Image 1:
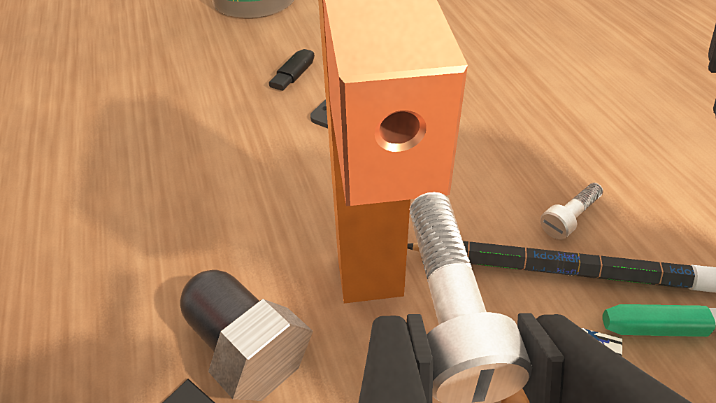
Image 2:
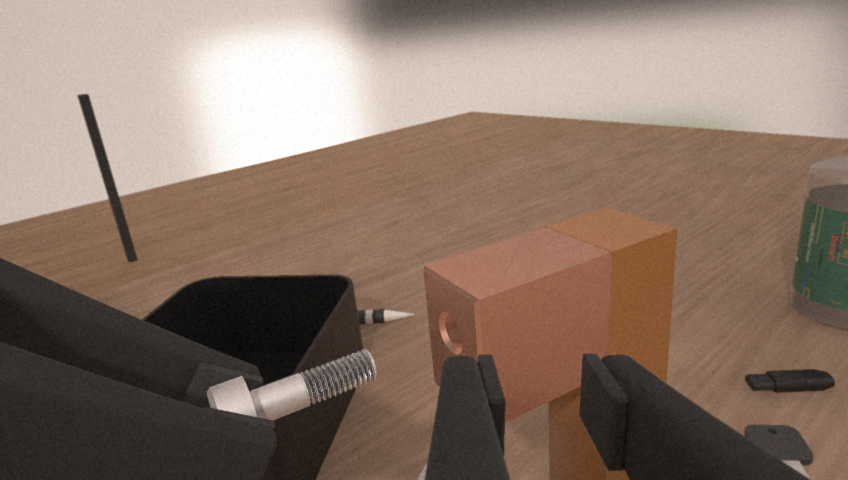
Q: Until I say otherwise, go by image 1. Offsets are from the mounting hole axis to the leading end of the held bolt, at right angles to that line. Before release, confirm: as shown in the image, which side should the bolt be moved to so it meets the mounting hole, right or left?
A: Left
